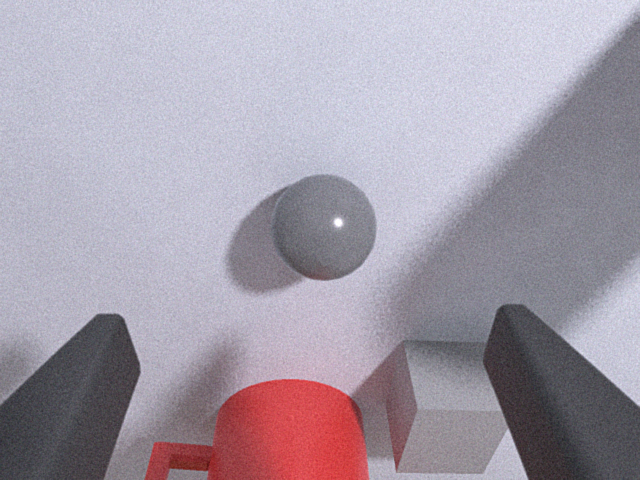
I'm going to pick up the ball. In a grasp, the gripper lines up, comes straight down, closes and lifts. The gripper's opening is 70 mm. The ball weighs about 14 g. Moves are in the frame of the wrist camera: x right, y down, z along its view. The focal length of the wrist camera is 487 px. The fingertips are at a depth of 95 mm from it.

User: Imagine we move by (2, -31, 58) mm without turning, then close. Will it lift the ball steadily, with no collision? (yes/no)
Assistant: yes

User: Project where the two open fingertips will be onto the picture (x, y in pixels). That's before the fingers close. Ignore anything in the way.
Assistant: (210, 204) and (431, 200)

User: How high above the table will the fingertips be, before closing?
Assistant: 21 mm

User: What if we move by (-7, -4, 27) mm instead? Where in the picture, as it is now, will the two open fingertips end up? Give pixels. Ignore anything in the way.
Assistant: (147, 303) and (426, 297)

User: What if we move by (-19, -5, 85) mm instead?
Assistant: (170, 280) and (359, 276)

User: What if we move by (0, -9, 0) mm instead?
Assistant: (132, 298) and (489, 290)

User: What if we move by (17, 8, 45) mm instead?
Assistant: (253, 336) and (495, 330)

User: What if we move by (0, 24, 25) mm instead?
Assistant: (172, 417) and (454, 409)

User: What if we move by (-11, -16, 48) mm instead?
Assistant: (159, 253) and (397, 248)

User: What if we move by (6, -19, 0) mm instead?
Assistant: (161, 242) and (518, 235)

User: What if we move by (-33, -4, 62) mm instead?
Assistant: (103, 290) and (320, 285)
